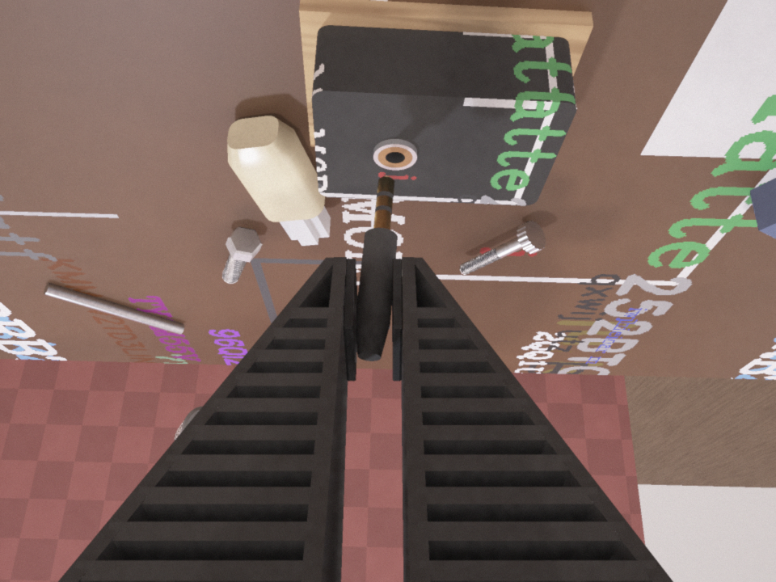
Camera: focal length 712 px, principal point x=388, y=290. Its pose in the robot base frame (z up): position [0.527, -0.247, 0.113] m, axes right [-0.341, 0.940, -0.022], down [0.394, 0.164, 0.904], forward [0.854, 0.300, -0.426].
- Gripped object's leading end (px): x=386, y=179
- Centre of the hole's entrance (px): x=395, y=157
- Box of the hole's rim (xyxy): [385, 151, 405, 163]
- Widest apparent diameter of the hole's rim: 20 px
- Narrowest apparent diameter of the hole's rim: 12 px
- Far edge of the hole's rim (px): x=394, y=163
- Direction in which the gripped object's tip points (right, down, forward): [0.08, -0.90, 0.44]
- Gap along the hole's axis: 5.3 mm
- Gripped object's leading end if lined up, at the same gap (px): x=394, y=178
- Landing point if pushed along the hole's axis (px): x=387, y=158

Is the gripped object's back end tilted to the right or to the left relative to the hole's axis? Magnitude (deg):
3° left

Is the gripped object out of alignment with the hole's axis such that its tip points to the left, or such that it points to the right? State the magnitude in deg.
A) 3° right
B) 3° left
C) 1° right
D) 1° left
A

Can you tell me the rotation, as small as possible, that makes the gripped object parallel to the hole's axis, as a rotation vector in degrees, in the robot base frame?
[-3, 0, 0]

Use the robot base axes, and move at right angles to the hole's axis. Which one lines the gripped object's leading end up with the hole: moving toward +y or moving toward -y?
+y

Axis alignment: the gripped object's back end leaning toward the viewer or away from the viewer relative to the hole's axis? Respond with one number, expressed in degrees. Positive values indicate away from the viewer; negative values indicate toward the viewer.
-1

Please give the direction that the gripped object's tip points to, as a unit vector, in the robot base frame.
[-0.01, 0.06, -1.00]

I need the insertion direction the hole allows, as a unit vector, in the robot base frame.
[0.00, 0.00, -1.00]
